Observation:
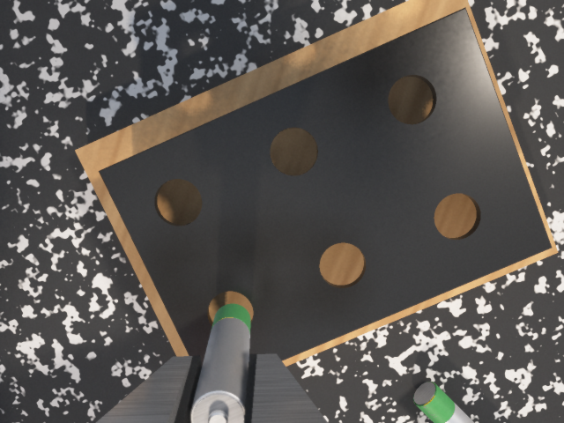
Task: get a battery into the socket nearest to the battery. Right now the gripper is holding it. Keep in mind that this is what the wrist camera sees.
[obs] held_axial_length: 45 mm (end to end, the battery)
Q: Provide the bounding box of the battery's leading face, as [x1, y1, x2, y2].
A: [214, 303, 250, 336]
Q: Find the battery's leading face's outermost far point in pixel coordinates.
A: (228, 336)
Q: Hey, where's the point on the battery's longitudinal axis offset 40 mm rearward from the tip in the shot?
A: (220, 405)
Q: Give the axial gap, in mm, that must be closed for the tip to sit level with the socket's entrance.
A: 2 mm
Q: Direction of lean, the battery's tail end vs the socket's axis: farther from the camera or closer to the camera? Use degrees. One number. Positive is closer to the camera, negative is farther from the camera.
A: -1
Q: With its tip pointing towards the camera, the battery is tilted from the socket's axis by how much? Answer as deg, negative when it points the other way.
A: 1
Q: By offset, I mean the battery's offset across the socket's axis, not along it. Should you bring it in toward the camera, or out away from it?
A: In toward the camera
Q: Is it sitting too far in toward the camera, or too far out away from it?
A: Too far out away from it
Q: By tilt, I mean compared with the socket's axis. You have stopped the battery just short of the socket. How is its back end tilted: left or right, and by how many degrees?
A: Right, 3°
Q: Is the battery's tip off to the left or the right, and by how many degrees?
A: The left, 3°
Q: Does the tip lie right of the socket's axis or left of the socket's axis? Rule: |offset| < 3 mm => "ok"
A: ok
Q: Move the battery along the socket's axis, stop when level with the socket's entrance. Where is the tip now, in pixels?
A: (233, 317)
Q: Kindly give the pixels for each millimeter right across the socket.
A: 3.4
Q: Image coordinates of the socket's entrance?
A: (230, 313)
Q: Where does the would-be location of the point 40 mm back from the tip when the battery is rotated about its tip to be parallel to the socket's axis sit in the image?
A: (212, 399)
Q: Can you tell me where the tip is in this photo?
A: (232, 320)
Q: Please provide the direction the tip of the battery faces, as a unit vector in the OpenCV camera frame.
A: [-0.05, -0.15, 0.99]
